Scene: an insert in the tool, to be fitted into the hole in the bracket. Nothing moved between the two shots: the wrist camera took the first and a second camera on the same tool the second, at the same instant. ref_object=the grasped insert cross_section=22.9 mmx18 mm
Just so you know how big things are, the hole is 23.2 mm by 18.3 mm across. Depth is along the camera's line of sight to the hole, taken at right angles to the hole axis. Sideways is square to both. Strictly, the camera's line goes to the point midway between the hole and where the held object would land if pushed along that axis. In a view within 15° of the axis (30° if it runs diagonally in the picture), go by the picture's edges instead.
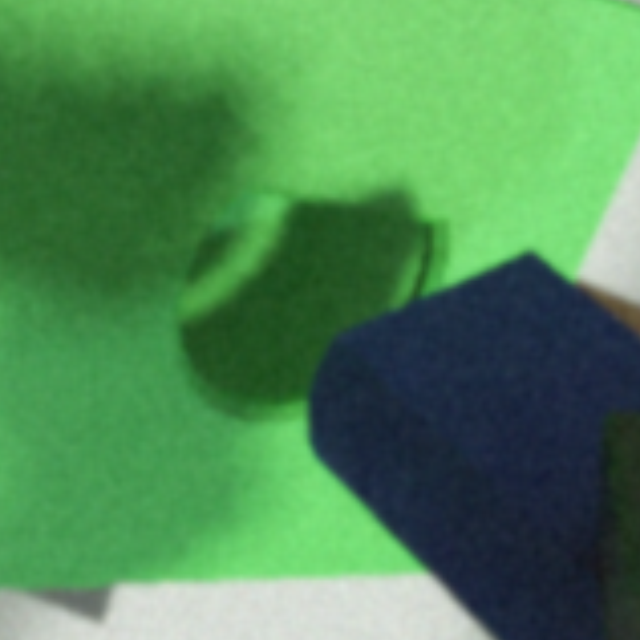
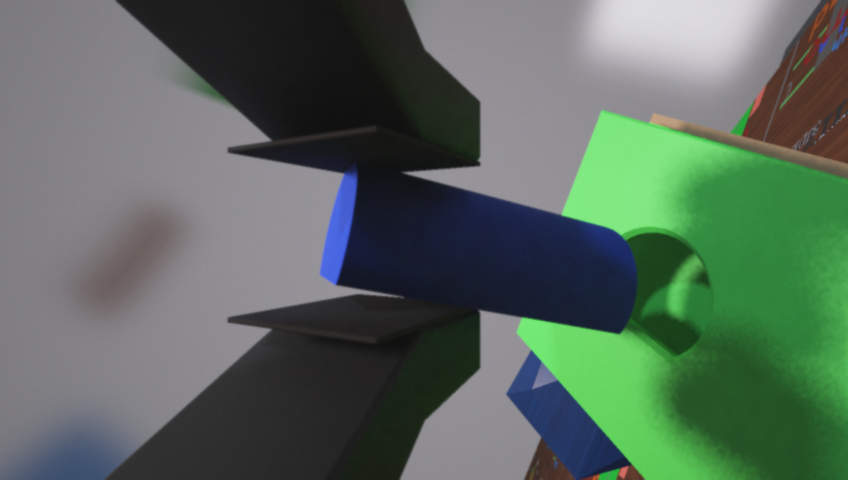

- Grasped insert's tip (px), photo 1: (427, 355)
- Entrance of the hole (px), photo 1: (318, 288)
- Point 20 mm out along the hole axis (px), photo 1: (460, 424)
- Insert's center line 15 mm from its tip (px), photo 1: (562, 477)
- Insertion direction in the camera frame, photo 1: [-0.56, -0.46, 0.69]
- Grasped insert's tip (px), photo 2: (587, 288)
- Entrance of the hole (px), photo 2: (645, 294)
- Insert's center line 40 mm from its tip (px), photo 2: (373, 243)
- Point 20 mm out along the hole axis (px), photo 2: (561, 292)
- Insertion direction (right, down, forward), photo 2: [0.90, 0.07, 0.43]
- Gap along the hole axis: 11.2 mm
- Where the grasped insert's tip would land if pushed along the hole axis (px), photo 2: (631, 289)
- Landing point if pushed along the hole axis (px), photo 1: (351, 284)
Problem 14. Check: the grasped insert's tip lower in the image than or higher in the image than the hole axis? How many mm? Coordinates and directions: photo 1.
Higher, 2.0 mm
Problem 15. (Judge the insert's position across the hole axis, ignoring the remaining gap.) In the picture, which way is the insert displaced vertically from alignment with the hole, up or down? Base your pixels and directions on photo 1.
Up
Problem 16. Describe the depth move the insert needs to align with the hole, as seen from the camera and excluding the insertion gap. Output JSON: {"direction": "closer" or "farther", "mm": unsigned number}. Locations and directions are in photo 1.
{"direction": "closer", "mm": 2.3}
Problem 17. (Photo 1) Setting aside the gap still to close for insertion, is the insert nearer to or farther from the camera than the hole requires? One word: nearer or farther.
farther
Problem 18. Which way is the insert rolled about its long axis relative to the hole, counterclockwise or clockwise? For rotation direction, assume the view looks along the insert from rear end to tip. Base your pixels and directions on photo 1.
Counterclockwise
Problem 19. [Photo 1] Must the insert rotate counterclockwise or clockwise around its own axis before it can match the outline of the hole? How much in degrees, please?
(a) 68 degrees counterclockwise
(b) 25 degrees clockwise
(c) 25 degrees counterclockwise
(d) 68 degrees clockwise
b
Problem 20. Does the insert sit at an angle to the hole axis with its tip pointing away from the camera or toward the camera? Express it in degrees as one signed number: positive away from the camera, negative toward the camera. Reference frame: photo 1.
-10
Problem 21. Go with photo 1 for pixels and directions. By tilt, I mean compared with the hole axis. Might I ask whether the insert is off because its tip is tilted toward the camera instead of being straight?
Yes
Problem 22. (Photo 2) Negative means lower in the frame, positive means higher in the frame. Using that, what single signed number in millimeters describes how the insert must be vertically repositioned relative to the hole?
-0.9 mm
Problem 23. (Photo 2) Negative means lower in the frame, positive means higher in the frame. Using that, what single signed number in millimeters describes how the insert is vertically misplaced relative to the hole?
+0.9 mm
